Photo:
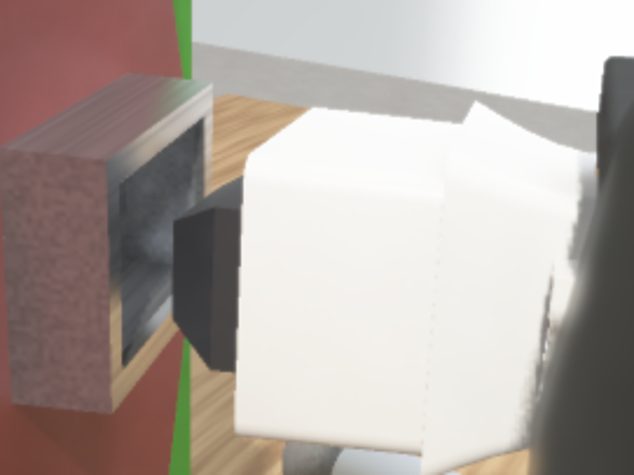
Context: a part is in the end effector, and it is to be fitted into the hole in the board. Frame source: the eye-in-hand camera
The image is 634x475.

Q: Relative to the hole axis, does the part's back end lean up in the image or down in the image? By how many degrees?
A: 0°
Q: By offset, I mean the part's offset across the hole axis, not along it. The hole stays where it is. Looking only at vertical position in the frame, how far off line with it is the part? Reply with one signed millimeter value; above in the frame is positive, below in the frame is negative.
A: -1.6 mm
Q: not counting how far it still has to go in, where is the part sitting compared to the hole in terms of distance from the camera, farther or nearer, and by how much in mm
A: nearer, 2.1 mm
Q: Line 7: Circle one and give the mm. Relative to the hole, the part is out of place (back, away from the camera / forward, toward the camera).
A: Forward, toward the camera, 2.1 mm
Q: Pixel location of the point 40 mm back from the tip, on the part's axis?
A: [528, 286]
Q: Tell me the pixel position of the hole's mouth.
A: [166, 233]
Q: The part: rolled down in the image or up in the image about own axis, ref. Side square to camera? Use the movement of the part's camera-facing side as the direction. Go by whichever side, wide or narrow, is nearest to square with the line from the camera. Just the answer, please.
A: down
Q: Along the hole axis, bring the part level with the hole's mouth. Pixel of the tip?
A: [160, 246]
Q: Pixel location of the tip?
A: [195, 250]
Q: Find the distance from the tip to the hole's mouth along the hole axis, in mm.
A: 4.2 mm
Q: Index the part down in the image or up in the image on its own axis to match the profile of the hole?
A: down
